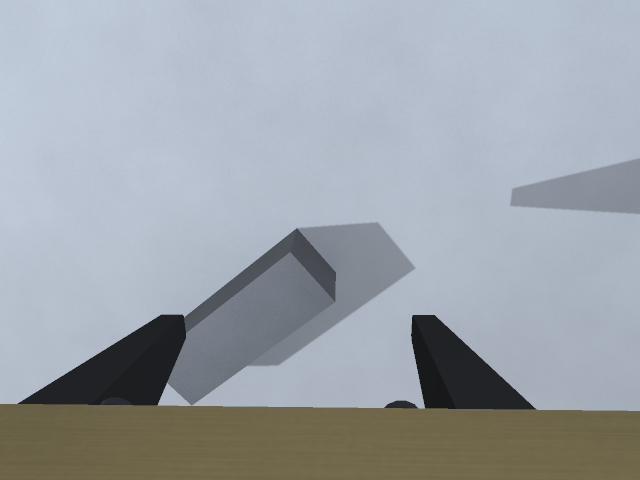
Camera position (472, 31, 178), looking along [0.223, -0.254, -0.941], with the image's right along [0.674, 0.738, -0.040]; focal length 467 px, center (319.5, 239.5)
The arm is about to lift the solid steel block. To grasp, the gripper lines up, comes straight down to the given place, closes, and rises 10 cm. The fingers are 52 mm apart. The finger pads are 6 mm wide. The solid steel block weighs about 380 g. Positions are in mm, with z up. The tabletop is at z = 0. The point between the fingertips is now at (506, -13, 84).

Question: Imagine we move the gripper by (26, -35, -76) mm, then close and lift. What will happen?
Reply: A finger hits the solid steel block on the way in.

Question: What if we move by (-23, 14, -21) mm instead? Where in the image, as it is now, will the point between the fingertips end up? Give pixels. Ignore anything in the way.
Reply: (282, 191)
